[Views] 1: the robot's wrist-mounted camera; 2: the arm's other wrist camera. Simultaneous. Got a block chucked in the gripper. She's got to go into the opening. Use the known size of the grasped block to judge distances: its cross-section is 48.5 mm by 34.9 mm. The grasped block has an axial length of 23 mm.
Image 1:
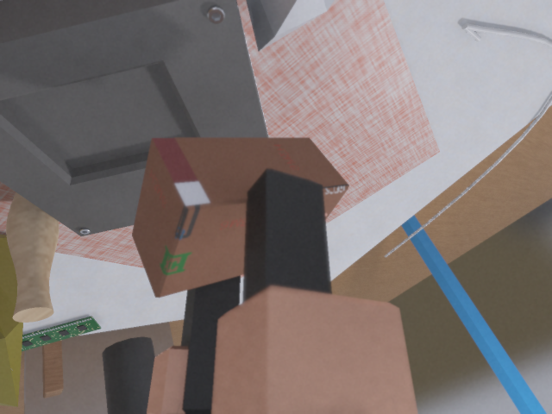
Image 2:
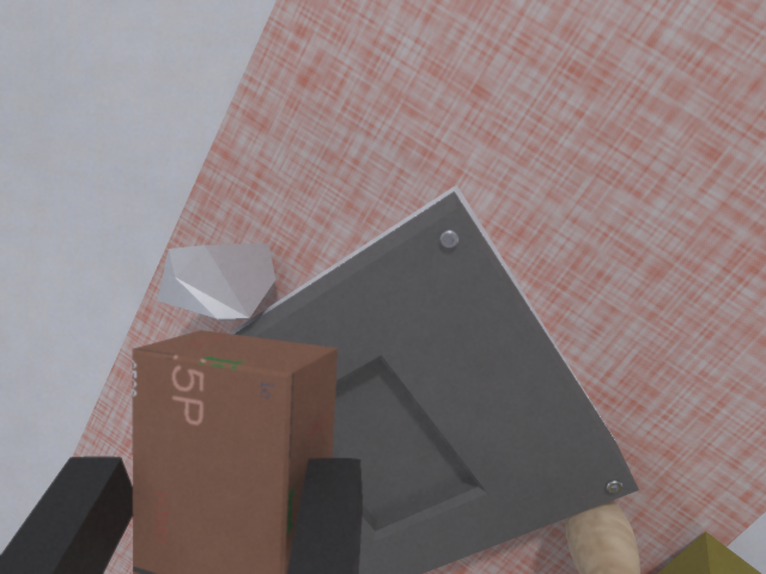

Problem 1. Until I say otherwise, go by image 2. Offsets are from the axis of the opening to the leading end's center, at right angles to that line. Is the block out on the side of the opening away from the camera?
No
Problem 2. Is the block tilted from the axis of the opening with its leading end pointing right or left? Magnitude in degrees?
15 degrees right
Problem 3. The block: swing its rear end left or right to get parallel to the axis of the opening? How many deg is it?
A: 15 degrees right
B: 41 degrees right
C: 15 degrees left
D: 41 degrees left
A
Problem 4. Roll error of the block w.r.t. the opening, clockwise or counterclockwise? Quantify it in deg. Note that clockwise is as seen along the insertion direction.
35 degrees clockwise
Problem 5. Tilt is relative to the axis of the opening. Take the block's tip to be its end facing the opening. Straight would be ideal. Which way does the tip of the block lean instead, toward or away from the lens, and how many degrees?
Away from the lens, 13°
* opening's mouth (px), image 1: [108, 132]
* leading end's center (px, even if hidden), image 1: [222, 182]
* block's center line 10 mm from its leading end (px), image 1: [237, 207]
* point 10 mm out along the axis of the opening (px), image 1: [106, 155]
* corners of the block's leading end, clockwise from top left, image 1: [153, 138], [305, 137], [265, 210], [133, 231]
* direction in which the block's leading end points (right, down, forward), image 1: [-0.48, -0.73, 0.49]
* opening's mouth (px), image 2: [376, 457]
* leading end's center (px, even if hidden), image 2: [264, 439]
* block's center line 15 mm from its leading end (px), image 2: [226, 467]
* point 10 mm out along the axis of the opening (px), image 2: [372, 480]
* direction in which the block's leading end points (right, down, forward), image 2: [0.29, -0.09, 0.95]
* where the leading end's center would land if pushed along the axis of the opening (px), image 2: [300, 367]
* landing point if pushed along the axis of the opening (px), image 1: [214, 107]
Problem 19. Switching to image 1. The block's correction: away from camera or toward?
Away from the camera.
